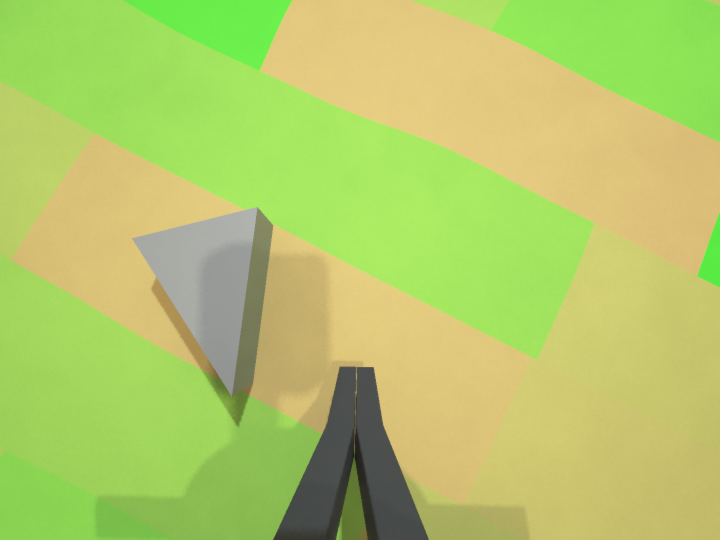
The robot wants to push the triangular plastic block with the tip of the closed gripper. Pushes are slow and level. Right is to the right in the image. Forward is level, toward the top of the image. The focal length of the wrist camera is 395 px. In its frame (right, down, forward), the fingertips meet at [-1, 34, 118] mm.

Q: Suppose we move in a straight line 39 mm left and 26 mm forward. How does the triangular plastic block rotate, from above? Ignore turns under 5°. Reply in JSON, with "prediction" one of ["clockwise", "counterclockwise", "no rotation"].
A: {"prediction": "clockwise"}
